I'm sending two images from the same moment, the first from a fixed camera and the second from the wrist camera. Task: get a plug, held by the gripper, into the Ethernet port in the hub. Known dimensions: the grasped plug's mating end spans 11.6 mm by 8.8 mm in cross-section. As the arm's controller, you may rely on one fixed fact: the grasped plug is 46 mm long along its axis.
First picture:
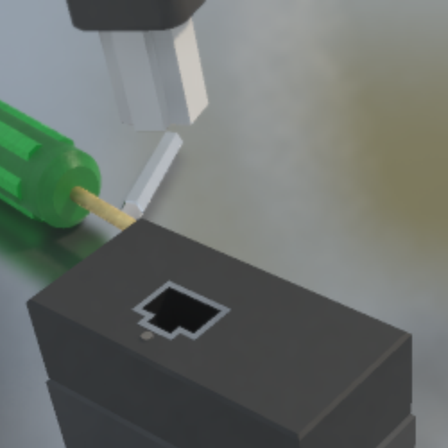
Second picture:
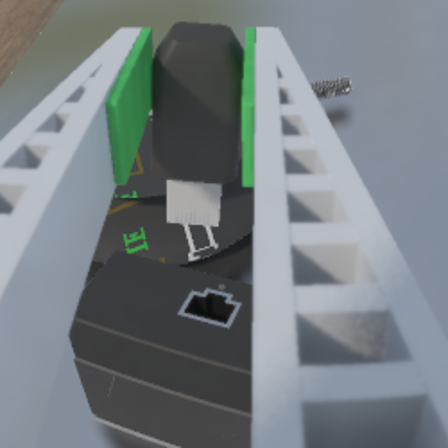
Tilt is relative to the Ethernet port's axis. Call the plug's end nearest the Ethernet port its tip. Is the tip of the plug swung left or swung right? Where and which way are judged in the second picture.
It's swung left.

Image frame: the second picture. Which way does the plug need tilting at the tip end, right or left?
Right

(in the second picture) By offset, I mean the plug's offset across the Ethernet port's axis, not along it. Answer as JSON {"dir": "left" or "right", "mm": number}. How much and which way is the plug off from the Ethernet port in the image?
{"dir": "left", "mm": 1.8}

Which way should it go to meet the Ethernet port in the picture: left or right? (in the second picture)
Right

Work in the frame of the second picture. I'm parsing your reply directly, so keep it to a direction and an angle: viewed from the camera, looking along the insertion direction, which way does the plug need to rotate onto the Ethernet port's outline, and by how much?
clockwise 19°

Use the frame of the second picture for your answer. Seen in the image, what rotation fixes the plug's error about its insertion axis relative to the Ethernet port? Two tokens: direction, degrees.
clockwise 19

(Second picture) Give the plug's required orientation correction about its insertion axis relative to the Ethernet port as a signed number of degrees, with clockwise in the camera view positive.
19°

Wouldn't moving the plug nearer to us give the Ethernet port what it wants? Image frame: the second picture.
No

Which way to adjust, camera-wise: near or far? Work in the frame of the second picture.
Far.

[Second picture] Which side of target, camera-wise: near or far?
Near.

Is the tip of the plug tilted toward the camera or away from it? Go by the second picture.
away

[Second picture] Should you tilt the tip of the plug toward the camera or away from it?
toward

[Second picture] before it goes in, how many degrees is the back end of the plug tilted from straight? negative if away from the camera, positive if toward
+5°
